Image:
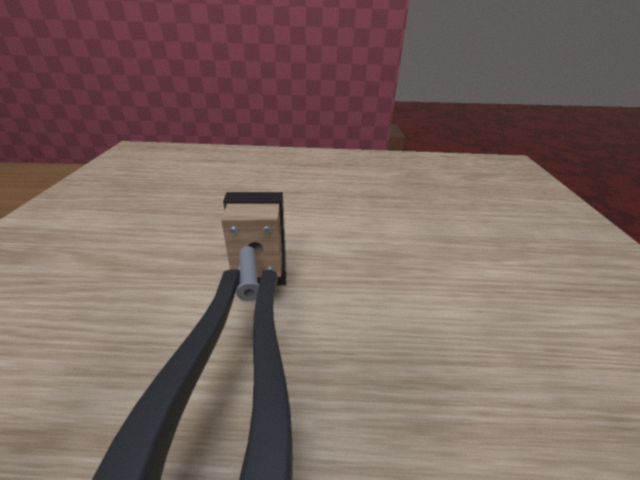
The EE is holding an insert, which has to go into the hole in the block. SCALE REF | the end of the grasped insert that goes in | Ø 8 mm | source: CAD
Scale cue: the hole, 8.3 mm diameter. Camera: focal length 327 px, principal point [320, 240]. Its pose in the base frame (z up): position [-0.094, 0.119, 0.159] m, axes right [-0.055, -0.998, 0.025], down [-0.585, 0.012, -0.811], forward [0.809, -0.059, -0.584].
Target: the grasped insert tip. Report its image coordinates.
[247, 252]
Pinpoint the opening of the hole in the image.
[255, 248]
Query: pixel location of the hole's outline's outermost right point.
[263, 249]
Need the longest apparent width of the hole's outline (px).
16 px
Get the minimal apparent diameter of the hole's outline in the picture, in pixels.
13 px
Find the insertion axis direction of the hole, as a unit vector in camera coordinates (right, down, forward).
[-0.06, -0.58, 0.81]
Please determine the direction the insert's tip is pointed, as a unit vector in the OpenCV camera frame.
[-0.21, -0.57, 0.79]
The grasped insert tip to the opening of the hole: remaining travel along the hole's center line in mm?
3.3 mm
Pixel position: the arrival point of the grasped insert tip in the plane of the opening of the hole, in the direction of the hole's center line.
[247, 248]
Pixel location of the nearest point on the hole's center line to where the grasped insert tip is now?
[254, 252]
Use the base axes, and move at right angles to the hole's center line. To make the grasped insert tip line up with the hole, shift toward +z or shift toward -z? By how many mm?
+z, 0.1 mm
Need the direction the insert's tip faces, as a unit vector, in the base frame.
[0.99, 0.15, -0.01]
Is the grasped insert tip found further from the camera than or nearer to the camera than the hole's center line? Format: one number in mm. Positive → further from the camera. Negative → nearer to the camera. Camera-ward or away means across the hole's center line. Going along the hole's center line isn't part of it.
1.0
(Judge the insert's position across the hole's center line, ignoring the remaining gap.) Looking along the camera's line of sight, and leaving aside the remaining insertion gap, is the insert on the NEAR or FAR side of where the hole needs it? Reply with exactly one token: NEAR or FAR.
FAR
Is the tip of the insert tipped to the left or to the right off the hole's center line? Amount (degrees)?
left, 8°
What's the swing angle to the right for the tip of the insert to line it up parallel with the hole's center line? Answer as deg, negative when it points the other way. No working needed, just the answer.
8
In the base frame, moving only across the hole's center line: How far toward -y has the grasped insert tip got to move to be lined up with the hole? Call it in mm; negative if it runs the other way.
3.8
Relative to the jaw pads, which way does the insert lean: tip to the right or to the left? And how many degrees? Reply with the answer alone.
left, 12°
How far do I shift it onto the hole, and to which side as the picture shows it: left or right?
3.7 mm to the right
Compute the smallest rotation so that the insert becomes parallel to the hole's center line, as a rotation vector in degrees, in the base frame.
[0, 0, -9]
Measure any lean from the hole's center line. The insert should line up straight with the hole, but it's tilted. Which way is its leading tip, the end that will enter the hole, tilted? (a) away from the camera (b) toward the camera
a
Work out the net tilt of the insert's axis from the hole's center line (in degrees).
9°
